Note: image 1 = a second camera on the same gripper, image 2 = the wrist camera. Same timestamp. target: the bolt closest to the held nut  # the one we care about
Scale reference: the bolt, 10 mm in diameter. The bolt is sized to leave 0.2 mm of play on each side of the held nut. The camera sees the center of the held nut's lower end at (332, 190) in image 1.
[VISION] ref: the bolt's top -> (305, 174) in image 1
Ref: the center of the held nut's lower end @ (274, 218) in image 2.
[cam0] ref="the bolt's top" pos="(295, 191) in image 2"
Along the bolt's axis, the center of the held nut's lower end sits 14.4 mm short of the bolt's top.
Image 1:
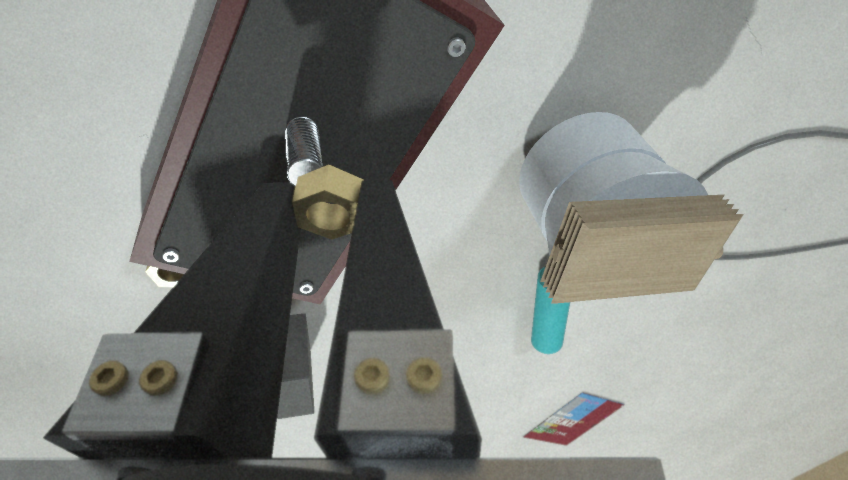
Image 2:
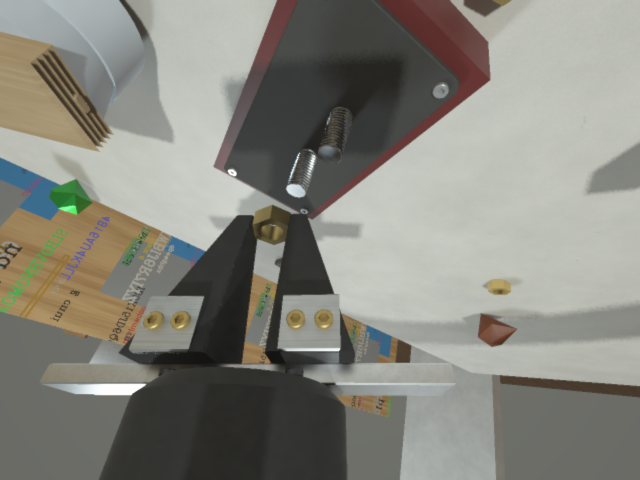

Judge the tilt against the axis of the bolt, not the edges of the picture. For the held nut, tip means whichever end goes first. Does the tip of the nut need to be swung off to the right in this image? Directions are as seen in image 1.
No.

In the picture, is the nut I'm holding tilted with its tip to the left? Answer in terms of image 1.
No

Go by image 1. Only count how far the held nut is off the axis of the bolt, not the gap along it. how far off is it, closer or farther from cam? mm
closer, 4.8 mm

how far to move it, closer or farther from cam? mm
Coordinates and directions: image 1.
farther, 4.8 mm

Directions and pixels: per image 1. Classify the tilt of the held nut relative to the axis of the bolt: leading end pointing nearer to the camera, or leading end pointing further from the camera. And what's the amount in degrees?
nearer, 10.0 degrees

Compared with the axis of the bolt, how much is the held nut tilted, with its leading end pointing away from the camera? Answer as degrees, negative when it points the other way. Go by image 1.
-10.0

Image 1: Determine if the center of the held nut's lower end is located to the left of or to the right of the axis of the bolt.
right

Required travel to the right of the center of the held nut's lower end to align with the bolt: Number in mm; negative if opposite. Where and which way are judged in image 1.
-6.5
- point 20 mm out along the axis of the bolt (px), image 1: (309, 221)
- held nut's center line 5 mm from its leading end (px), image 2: (273, 226)
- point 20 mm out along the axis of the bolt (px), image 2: (283, 226)
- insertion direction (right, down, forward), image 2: [0.23, -0.86, 0.46]
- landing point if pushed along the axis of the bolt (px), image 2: (283, 194)
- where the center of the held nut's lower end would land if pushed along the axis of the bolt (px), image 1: (328, 158)

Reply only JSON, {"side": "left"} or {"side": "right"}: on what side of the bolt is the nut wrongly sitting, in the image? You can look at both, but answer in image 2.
{"side": "left"}

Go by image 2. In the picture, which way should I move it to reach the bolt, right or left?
right
